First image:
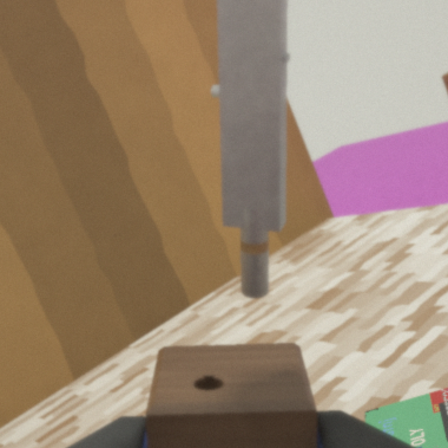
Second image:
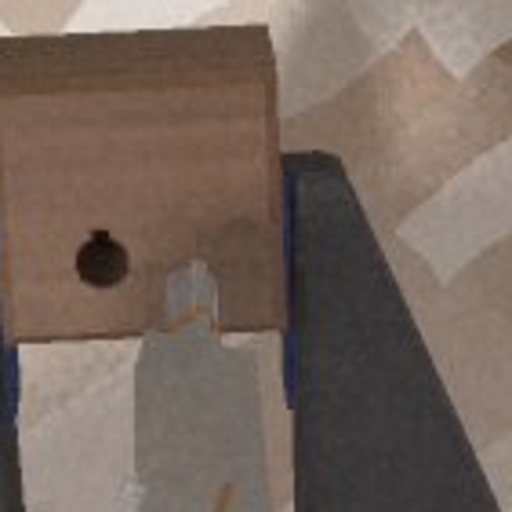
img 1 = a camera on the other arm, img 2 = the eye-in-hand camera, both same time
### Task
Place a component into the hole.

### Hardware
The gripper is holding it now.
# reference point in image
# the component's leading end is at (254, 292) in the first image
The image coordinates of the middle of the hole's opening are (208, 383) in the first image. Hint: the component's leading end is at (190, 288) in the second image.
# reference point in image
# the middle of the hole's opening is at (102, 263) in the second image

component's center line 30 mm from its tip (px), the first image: (253, 84)
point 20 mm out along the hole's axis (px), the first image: (204, 248)
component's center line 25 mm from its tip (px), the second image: (201, 473)
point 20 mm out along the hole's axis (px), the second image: (97, 352)
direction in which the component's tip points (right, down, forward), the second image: [-0.04, -0.46, 0.89]
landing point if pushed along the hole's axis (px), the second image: (188, 235)
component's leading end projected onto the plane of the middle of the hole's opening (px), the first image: (256, 375)
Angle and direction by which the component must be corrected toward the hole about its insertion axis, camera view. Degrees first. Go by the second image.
18° counterclockwise
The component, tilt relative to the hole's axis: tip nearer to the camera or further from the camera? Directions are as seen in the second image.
nearer
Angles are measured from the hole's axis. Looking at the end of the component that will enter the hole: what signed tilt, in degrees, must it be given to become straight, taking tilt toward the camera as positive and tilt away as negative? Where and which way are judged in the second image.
-10°
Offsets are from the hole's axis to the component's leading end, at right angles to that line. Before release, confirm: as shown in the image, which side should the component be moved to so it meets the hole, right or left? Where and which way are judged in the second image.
Left
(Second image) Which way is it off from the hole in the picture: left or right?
Right
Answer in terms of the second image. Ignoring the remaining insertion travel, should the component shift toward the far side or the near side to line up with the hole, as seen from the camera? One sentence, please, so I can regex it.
It should shift toward the far side.
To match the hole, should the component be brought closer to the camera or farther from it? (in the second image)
Farther
